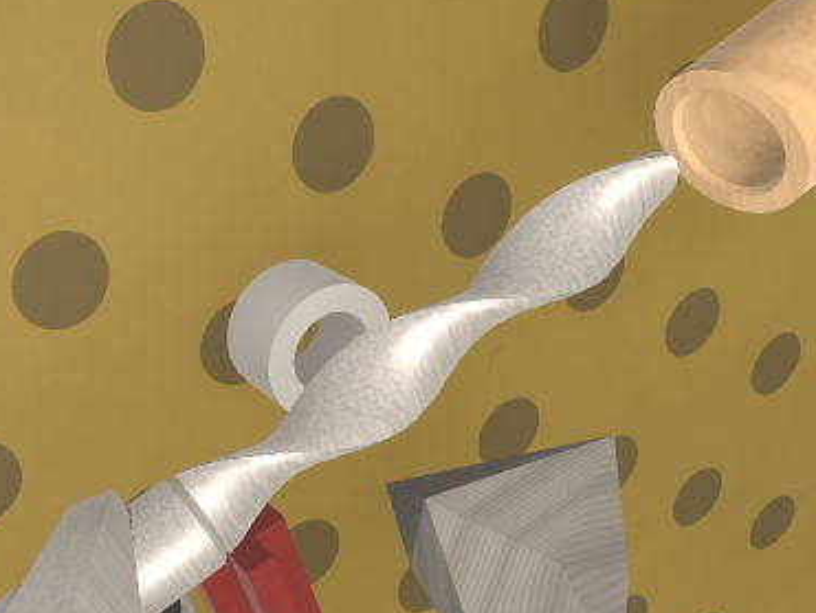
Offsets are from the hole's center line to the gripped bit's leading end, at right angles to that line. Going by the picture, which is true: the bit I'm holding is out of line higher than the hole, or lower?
higher
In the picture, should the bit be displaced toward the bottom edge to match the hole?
Yes
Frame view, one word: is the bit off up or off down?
up
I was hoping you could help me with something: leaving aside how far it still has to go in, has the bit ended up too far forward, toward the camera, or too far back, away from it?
forward
